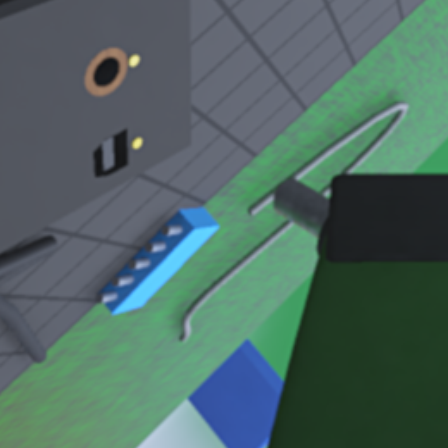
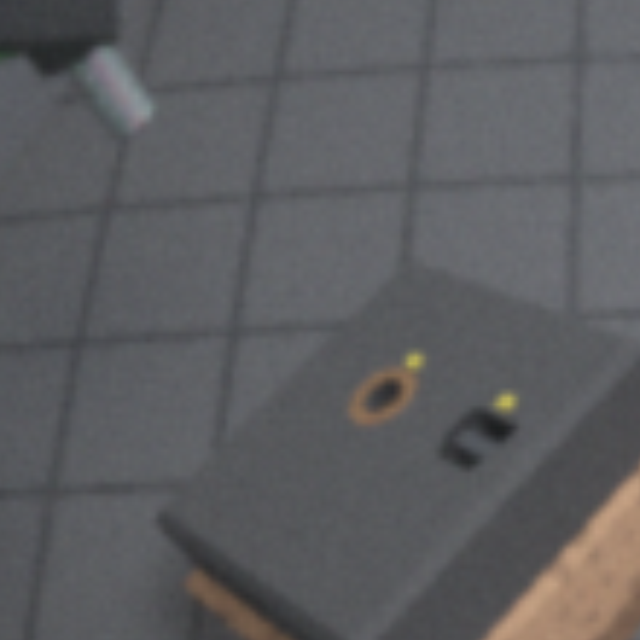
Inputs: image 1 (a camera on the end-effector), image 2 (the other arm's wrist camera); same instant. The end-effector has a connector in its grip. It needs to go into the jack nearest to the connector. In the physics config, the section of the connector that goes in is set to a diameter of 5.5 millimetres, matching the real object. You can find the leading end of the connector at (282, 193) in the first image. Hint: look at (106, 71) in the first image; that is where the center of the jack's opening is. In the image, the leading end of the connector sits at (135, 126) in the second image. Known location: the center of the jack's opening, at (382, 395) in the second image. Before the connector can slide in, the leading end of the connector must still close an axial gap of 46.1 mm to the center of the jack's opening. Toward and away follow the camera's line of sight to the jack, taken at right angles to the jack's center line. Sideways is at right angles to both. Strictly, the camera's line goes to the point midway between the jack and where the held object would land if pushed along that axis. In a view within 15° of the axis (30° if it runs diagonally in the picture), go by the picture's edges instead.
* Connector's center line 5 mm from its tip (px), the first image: (308, 208)
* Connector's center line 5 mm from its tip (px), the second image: (110, 90)
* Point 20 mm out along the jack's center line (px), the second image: (301, 276)
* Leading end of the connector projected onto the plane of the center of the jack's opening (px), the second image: (344, 419)
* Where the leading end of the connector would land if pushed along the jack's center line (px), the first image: (81, 71)
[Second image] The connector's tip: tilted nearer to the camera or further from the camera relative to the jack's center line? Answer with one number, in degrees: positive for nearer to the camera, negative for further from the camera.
0
